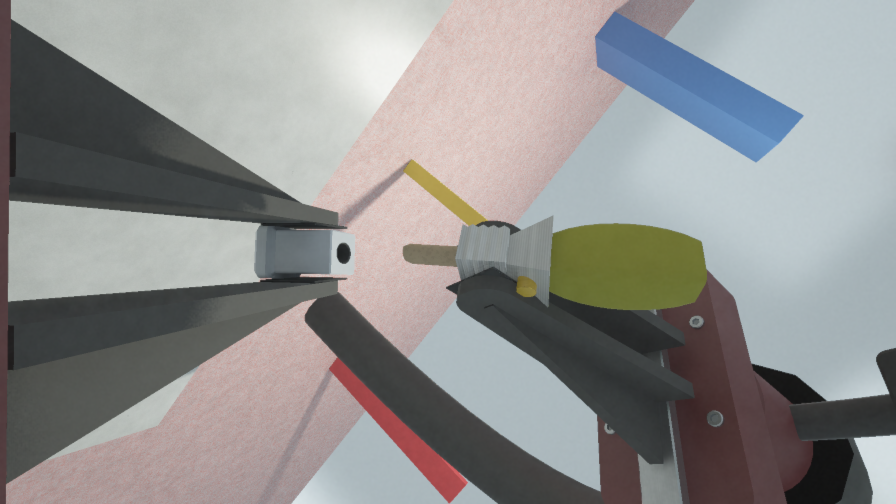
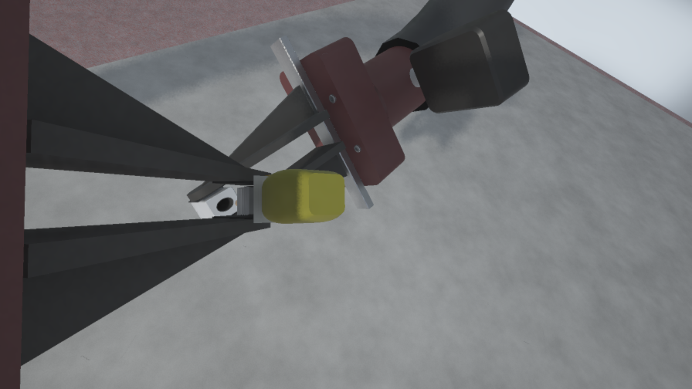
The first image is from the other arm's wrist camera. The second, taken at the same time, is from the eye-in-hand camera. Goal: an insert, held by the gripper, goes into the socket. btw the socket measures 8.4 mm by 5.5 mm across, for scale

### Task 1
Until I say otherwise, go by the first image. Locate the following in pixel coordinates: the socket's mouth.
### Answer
x=343, y=253
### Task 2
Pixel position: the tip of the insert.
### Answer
x=405, y=253
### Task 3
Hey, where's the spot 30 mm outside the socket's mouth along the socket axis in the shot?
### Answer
x=445, y=254
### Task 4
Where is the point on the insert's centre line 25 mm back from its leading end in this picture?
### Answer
x=496, y=259
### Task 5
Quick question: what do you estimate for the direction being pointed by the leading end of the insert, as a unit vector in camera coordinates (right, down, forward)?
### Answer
[-0.97, -0.06, 0.24]
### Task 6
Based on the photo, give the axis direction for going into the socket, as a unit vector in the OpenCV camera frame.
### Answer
[-0.97, -0.01, 0.23]
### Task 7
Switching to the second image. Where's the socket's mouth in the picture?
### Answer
x=225, y=204
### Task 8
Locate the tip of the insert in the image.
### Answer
x=241, y=203
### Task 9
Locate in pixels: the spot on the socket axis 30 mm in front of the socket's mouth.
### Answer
x=247, y=205
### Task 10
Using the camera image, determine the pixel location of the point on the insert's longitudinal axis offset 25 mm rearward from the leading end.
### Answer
x=262, y=200
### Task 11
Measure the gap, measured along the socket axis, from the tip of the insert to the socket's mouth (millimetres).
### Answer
19.2
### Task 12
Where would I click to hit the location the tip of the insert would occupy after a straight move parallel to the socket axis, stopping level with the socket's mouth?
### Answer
x=228, y=202
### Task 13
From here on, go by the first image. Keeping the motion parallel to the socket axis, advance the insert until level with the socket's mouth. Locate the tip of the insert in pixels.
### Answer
x=341, y=253
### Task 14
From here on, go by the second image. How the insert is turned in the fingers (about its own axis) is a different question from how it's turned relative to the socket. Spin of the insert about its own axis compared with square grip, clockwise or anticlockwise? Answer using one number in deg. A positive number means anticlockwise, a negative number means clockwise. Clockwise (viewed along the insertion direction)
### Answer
0
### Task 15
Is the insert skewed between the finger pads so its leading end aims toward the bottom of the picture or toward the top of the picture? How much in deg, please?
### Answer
3° down
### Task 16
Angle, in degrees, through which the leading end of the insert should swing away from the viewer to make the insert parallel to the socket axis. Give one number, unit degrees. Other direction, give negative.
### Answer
-2
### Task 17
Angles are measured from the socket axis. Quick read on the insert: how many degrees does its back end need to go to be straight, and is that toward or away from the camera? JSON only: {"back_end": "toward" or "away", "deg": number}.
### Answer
{"back_end": "away", "deg": 2}
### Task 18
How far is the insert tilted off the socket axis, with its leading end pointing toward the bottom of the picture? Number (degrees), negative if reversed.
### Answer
3
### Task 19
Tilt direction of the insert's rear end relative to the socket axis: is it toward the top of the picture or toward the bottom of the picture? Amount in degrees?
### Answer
3° up
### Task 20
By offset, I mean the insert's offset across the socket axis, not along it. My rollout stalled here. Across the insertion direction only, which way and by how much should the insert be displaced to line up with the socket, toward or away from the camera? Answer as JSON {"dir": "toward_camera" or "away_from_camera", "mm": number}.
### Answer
{"dir": "toward_camera", "mm": 1.4}
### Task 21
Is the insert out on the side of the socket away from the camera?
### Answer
Yes
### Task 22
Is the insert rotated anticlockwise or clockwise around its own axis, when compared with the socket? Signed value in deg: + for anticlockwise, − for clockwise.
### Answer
-32
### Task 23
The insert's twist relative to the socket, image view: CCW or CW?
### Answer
CW
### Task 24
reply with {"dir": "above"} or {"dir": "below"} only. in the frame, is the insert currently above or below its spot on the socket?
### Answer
{"dir": "above"}
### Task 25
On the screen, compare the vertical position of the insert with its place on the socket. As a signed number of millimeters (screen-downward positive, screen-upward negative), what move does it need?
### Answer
+0.9 mm
